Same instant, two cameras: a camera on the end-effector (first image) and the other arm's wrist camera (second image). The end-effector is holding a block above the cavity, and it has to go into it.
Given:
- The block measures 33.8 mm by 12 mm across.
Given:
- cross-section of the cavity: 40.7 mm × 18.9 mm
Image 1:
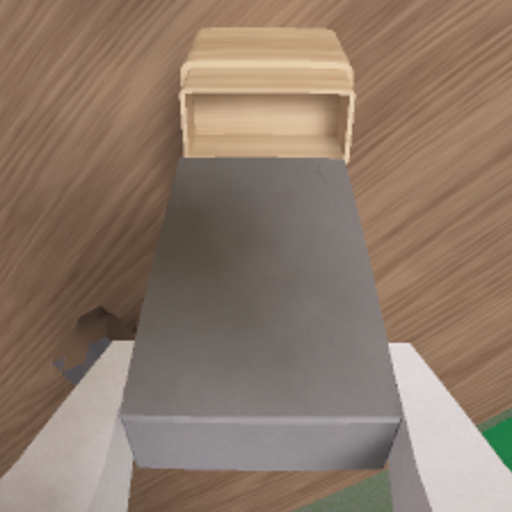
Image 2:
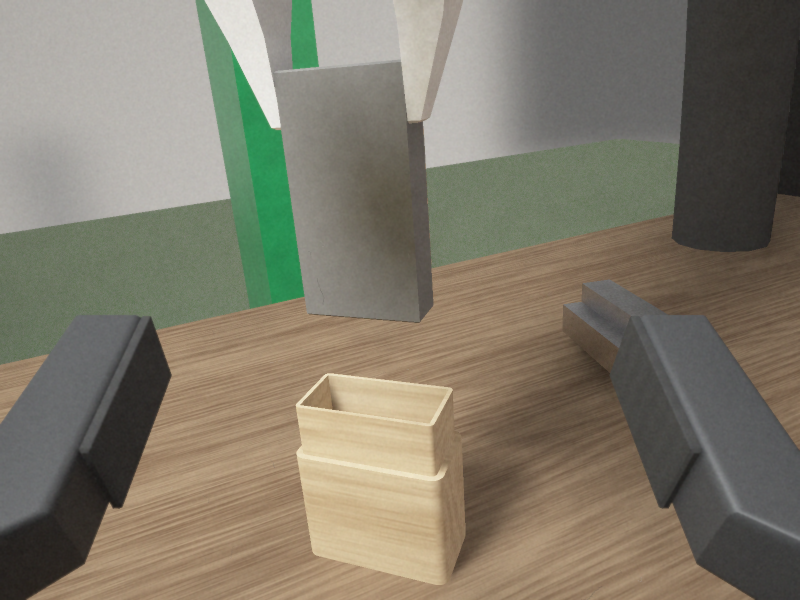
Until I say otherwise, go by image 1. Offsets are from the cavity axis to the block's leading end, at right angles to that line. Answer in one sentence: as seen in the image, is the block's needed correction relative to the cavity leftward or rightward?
Its needed correction is rightward.
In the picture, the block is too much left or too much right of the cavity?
Too much left
